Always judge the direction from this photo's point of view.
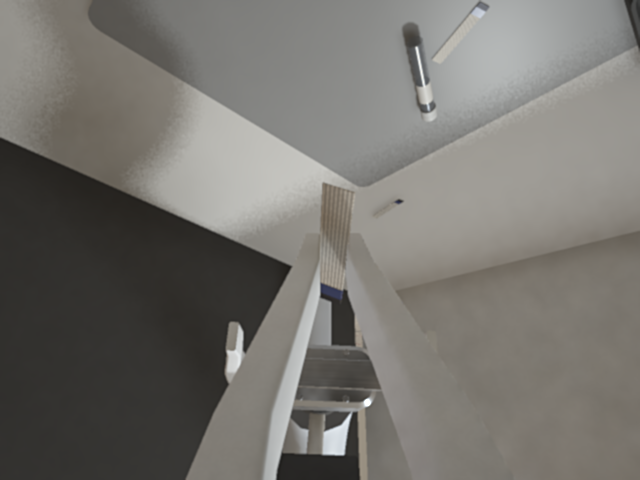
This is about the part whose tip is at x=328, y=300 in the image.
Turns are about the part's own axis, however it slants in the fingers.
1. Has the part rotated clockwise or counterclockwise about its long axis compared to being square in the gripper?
clockwise
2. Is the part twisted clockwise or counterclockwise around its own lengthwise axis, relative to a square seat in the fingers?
clockwise
